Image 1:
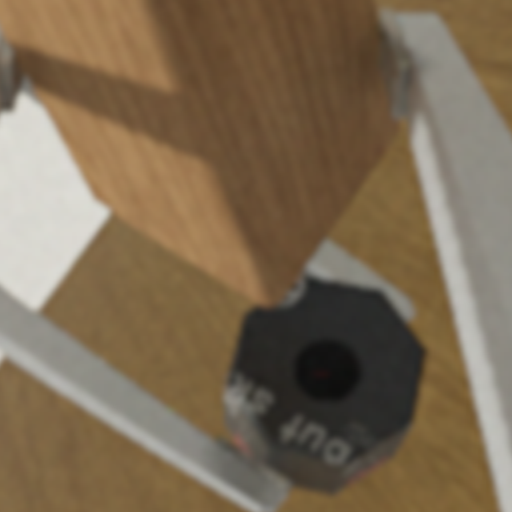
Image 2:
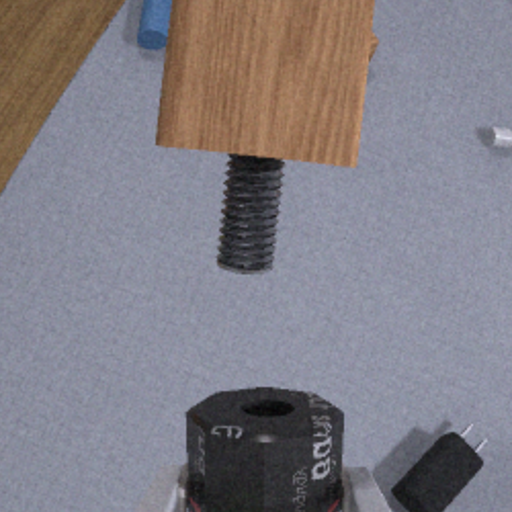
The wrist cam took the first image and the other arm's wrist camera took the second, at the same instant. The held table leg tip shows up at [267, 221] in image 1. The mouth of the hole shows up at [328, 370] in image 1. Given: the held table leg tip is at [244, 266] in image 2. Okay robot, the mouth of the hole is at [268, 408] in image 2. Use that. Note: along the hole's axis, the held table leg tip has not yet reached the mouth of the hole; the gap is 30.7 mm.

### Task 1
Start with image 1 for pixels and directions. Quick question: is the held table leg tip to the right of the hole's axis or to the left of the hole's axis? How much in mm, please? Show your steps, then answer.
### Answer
Leading end at [267, 221], hole at [328, 370]
Gap along the axis ≈ 30.7 mm
Pushed straight in, it lands at [259, 294]
Its miss has a component of 82.2 px to the left
Scale that way ≈ 6.39 px/mm
Offset = 82.2 / 6.39 = 12.9 mm
=> 12.9 mm left
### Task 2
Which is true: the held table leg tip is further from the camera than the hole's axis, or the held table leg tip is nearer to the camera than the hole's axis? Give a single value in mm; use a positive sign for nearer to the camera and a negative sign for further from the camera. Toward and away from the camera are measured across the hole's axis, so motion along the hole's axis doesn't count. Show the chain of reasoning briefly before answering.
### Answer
Image 1: leading end at [267, 221], hole at [328, 370]
Image 2: leading end at [244, 266], hole at [268, 408]
Let g be the gap along the axis, d the offset away from image 1's camera, and s the offset to the right in image 1
s ≈ -12.9 mm
In image 1 it looks 17.7 mm out along the axis: 0.29 g + 0.95 d + 0.1 s = 17.7
In image 2 it looks 23.9 mm out along the axis: 0.95 g - 0.13 d + 0.3 s = 23.9
Solving: g = 30.7 mm, d = 10.6 mm
=> -10.6
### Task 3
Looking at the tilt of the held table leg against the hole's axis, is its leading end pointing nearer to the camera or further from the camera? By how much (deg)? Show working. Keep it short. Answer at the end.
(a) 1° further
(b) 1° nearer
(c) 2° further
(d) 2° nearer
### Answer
Leading end at [267, 221]
50 mm back along its center line: [201, 46]
If it were straight, that would be at [287, 42]
The difference has a component of 15.4 px nearer to the camera
At about 8.09 px/mm, that's 15.4 / 8.09 = 1.9 mm
Its back end leans asin(1.9 / 50) = 2° that way, so its leading end points further from the camera
=> c
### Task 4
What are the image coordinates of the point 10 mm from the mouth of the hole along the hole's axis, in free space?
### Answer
[333, 351]
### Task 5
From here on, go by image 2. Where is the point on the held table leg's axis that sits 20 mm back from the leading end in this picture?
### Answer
[257, 149]
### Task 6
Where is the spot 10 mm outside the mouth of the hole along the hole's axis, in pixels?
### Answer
[268, 360]
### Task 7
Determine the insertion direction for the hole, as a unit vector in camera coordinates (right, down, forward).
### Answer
[0.00, 0.97, 0.24]
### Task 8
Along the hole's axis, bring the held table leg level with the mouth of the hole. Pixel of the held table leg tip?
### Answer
[244, 436]
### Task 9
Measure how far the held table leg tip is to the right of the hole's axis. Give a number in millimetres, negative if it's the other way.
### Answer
-4.5
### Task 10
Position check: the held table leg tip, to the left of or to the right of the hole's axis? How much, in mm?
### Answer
4.5 mm left
